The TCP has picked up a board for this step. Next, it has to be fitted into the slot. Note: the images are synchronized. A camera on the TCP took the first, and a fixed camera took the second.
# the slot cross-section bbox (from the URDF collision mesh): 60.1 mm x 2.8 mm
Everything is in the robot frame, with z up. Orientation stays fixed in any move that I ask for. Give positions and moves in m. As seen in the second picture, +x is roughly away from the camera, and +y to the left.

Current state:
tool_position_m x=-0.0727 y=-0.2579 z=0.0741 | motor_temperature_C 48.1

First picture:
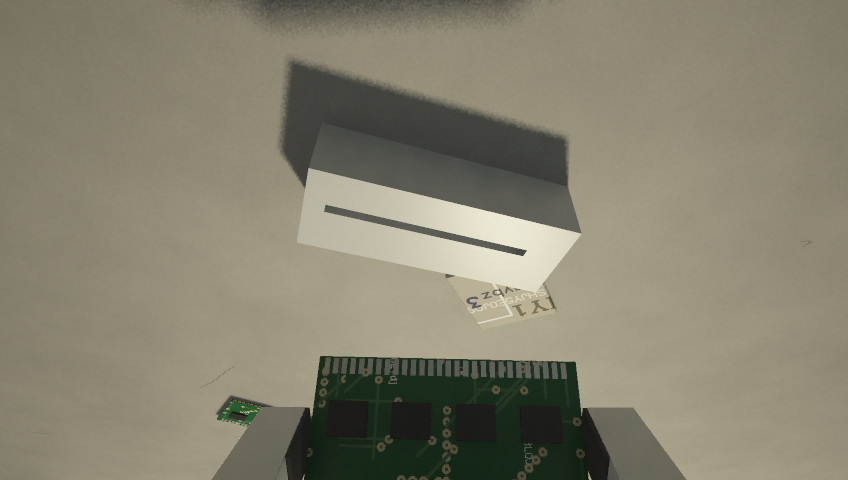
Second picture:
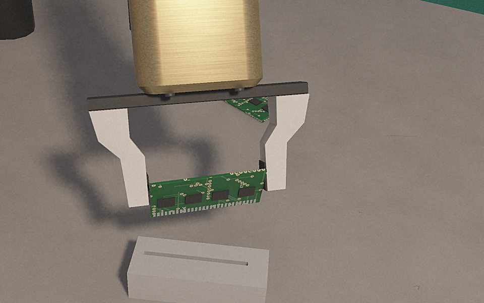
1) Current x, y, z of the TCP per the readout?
x=-0.0727 y=-0.2579 z=0.0741
